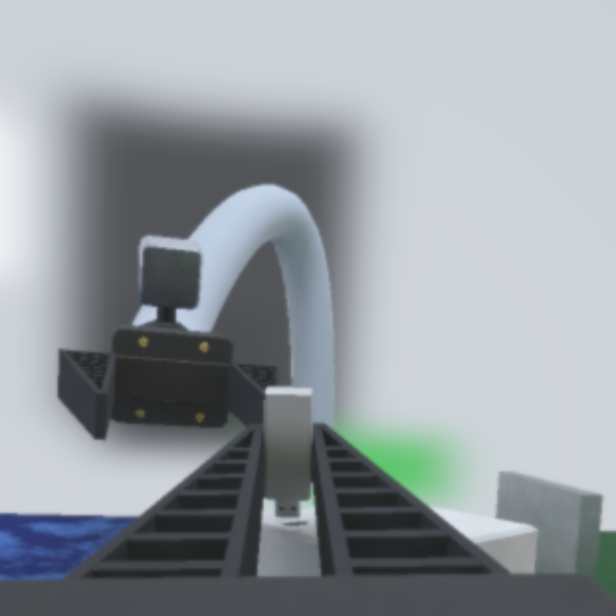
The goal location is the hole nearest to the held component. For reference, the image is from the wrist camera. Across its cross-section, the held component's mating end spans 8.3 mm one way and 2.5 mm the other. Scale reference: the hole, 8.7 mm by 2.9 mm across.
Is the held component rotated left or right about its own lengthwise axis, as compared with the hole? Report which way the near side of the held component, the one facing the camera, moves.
Left
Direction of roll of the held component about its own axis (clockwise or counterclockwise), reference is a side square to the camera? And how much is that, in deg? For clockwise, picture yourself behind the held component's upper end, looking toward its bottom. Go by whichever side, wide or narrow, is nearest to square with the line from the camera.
Can't tell exactly from this view: somewhere between 32 deg clockwise and 3 deg counterclockwise. A closer look or another angle would help.
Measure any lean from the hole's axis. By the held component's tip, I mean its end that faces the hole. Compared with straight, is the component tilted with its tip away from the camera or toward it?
It's tilted with its tip away from the camera.
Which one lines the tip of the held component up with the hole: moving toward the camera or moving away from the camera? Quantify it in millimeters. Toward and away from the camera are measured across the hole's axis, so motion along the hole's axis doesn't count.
Hard to tell from this view: probably between 11 mm toward and 2 mm away. I'd look again from closer, or from another side.
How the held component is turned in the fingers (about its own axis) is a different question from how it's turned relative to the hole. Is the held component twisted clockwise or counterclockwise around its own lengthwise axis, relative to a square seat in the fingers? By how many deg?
Hard to tell from this view: probably between 8 deg clockwise and 27 deg counterclockwise. A closer look or another angle would help.
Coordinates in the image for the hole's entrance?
(296,523)
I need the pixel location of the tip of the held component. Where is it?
(287,516)
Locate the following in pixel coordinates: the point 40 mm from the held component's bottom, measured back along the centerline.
(289,392)
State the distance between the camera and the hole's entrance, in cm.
19.4 cm
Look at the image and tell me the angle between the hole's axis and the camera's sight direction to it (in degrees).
79 deg
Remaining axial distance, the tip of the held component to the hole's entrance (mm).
2 mm
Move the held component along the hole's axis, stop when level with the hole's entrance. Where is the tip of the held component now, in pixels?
(287,522)
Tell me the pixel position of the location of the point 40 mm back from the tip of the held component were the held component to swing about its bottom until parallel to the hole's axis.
(293,386)
